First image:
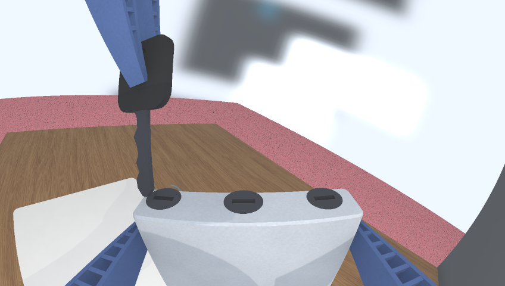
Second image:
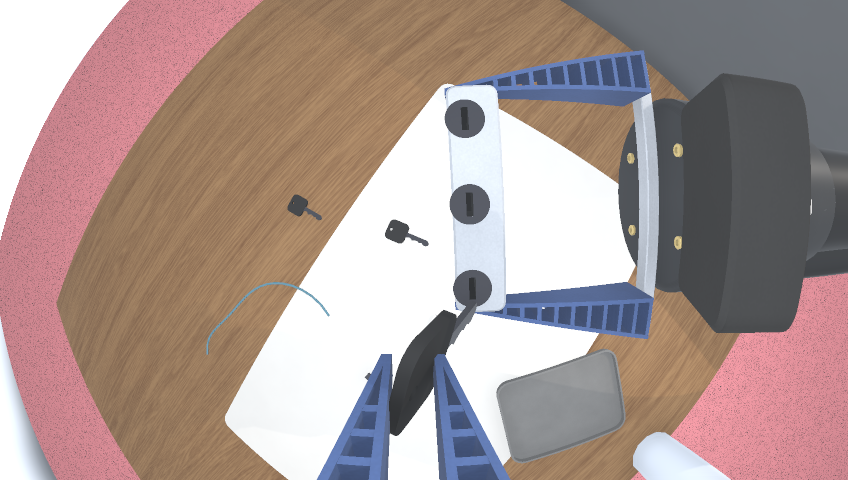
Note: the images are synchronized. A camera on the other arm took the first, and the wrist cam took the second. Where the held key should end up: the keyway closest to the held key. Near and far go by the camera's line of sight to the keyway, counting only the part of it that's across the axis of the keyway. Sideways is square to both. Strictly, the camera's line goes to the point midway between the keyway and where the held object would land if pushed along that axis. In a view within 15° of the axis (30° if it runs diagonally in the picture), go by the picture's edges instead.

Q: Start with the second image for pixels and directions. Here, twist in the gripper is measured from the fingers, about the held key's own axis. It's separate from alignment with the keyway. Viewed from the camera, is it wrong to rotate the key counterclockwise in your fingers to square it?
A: No
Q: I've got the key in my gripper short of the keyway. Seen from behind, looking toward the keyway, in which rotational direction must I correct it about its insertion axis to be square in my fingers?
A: Counter-clockwise
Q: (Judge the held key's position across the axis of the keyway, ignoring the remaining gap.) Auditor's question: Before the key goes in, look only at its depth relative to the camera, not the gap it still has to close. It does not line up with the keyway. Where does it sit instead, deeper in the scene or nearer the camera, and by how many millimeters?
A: Deeper in the scene, 7.0 mm
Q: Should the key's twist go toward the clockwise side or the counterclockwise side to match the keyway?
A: counterclockwise
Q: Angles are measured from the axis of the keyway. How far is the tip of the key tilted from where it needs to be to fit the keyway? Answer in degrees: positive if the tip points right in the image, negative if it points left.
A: +17°
